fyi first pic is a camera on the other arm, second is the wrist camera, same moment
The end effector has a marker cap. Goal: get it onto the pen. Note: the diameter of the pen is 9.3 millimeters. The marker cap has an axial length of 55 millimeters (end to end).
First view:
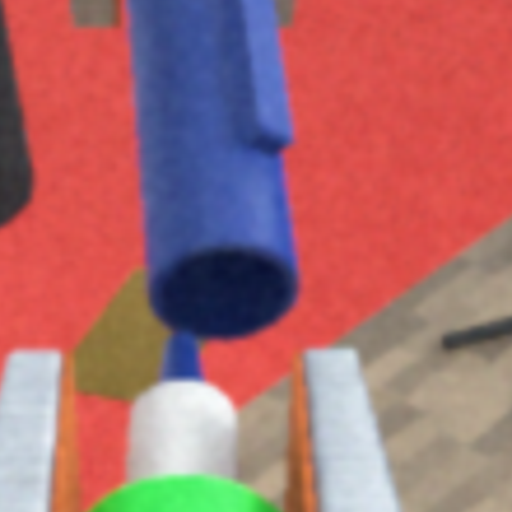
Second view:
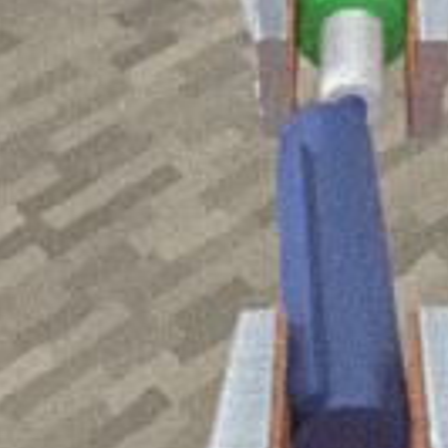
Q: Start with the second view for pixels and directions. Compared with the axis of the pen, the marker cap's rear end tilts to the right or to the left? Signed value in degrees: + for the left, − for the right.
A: -4
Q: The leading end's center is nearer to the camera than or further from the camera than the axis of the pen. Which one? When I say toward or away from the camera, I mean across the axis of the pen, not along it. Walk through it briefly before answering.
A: The second view: leading end at (325, 143), pen at (351, 157)
The first view: leading end at (224, 295), pen at (181, 345)
Let g be the gap along the axis, d the offset away from the second view's camera, and s the offset to the right in the second view
s ≈ -3.5 mm
In the second view it looks -1.9 mm out along the axis: 0.71 g + 0.7 d + 0.01 s = -1.9
In the first view it looks 4.0 mm out along the axis: 0.62 g - 0.78 d = 4.0
Solving: g = 1.4 mm, d = -4.0 mm
Answer: nearer
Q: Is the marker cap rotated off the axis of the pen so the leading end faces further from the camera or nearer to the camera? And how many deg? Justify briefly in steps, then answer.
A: If it were straight, the marker cap would be seen about 45° from end-on
It's seen about 33° from end-on
Its rear end leans 45 - 33 = 12° nearer to the camera, so its leading end points further from the camera
Answer: further, 12 degrees
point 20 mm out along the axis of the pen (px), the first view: (180, 208)
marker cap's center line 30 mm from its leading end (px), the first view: (197, 48)
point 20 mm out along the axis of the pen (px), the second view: (351, 273)
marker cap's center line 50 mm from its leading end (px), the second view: (350, 414)
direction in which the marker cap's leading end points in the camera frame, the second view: [-0.04, -0.73, 0.68]
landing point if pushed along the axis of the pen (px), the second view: (325, 135)
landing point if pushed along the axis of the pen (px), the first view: (224, 305)
